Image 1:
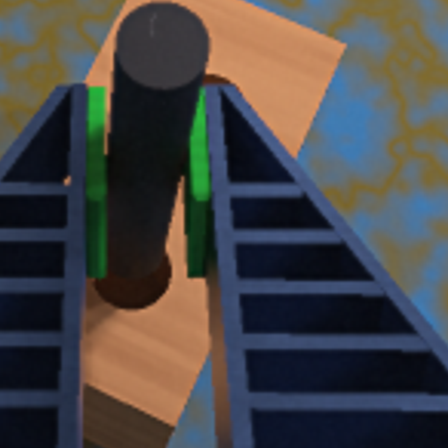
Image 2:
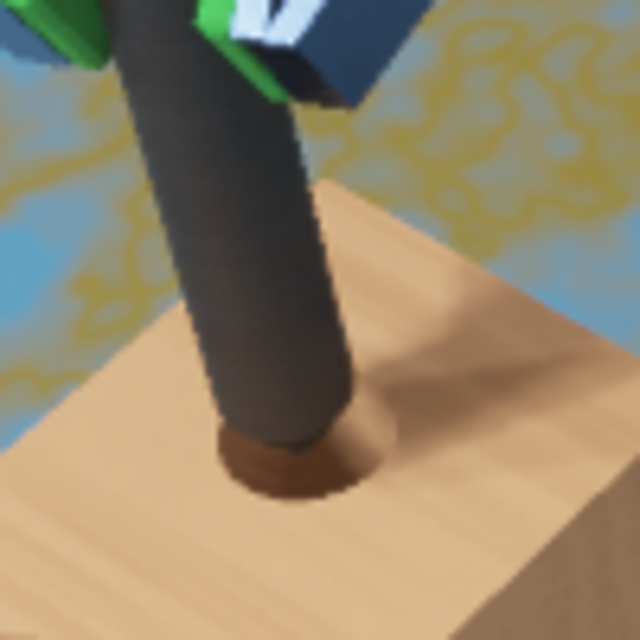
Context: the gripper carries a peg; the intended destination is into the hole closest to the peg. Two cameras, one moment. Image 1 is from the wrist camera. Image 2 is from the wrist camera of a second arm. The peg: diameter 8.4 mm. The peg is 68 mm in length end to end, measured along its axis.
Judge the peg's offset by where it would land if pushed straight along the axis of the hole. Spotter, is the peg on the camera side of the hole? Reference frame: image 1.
No
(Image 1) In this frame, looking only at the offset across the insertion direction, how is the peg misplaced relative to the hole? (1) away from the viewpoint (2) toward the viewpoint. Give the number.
1
